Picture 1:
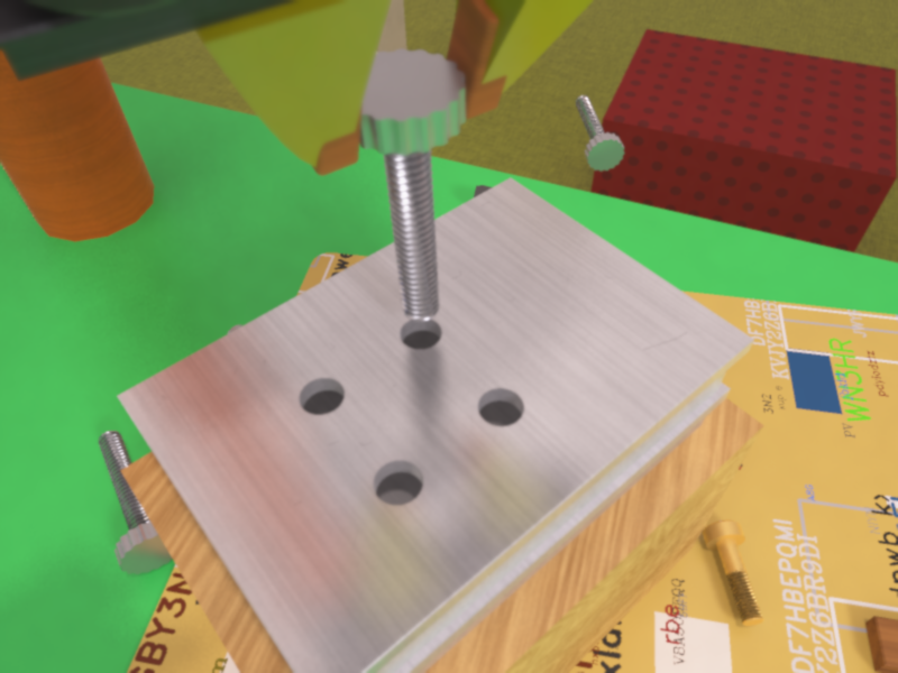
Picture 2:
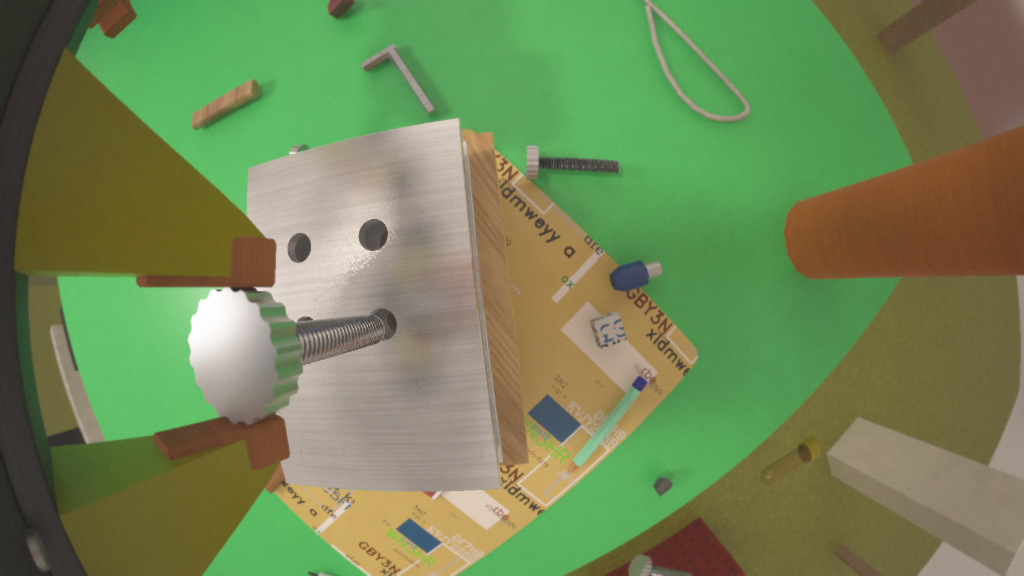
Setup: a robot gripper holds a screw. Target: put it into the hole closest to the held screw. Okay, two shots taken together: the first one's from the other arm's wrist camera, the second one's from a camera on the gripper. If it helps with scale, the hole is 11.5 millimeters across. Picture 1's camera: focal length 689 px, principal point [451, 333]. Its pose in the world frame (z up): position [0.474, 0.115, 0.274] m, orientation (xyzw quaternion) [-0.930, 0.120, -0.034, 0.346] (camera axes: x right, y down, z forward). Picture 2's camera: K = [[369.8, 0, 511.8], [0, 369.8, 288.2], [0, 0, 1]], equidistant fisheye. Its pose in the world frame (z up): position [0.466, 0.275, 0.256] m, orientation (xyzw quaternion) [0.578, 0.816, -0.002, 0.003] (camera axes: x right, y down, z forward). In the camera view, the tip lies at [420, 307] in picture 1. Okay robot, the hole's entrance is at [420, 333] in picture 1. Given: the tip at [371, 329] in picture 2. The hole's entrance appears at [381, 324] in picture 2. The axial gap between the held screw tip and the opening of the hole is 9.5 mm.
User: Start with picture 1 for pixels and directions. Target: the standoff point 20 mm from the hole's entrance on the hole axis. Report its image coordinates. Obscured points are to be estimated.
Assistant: [416, 280]
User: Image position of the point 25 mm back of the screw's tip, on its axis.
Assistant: [414, 237]
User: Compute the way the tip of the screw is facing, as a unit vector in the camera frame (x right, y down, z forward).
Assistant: [0.02, 0.62, 0.78]
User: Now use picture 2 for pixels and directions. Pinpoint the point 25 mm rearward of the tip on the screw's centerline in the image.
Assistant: [334, 336]
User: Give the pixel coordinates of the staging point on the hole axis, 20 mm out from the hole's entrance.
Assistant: [358, 330]
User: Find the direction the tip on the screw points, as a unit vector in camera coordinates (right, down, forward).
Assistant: [0.04, 0.02, 1.00]
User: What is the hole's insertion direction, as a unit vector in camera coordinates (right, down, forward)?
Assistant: [0.01, 0.00, 1.00]
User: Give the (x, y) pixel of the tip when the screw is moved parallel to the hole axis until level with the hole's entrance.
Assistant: [382, 326]
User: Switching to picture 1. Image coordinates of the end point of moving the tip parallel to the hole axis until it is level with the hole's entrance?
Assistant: [422, 331]
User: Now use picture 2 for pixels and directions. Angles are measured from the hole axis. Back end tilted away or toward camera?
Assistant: away
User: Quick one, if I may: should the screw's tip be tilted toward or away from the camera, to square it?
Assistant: Away
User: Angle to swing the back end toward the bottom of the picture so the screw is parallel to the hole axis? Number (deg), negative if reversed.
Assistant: 2
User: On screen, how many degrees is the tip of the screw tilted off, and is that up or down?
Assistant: 2°, down
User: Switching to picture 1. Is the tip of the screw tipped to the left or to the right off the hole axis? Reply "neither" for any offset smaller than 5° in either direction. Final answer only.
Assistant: neither
